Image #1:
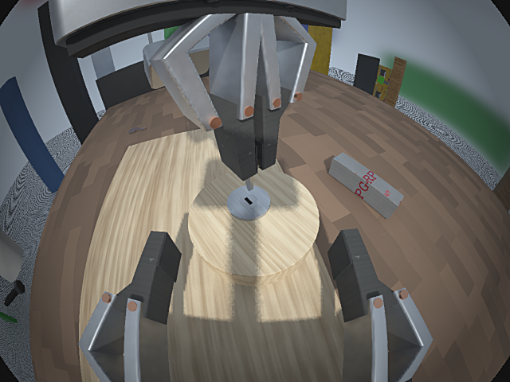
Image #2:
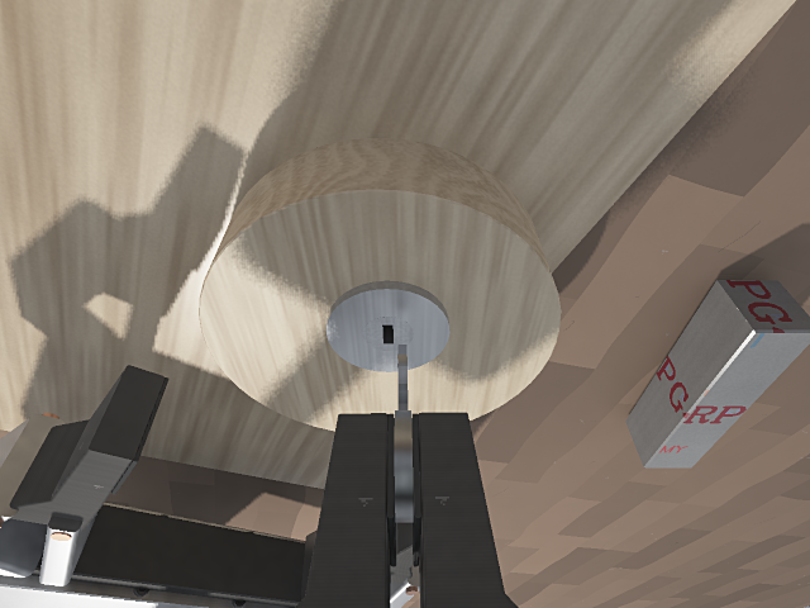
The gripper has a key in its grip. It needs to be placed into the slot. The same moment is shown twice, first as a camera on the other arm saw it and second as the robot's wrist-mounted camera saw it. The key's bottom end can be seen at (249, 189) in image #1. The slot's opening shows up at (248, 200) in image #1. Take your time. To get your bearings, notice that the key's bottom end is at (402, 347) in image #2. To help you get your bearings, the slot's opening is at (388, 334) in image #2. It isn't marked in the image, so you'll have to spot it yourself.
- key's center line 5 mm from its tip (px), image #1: (249, 184)
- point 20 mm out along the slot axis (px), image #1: (246, 180)
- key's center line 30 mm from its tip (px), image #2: (403, 471)
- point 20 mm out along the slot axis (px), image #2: (387, 403)
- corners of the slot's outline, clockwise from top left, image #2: (382, 324), (393, 324), (393, 343), (383, 343)
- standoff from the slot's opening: 7 mm
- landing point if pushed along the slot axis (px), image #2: (402, 326)
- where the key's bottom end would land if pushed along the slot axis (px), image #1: (250, 196)
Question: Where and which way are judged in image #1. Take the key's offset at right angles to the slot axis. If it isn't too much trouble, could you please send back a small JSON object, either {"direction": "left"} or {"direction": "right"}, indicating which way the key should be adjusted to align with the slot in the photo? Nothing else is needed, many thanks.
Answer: {"direction": "left"}
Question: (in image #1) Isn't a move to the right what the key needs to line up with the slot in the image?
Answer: No
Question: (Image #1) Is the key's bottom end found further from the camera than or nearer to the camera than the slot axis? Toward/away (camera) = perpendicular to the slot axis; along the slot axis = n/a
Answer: further
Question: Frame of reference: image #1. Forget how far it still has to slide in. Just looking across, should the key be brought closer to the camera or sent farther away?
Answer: closer
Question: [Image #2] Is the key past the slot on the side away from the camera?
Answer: No
